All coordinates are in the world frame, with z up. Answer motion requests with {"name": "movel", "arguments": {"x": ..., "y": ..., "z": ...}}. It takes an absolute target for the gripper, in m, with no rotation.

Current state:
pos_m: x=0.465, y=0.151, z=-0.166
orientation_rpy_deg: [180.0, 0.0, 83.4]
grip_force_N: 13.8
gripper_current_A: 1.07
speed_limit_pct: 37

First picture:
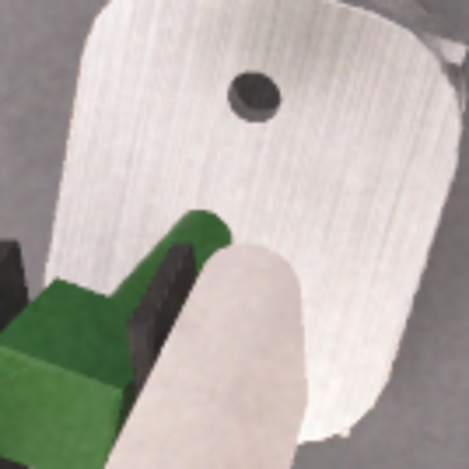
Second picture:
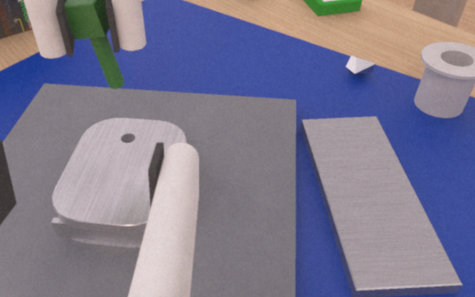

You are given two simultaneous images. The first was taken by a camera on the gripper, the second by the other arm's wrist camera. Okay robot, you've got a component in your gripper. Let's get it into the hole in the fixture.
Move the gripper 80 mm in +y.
{"name": "movel", "arguments": {"x": 0.465, "y": 0.231, "z": -0.166}}
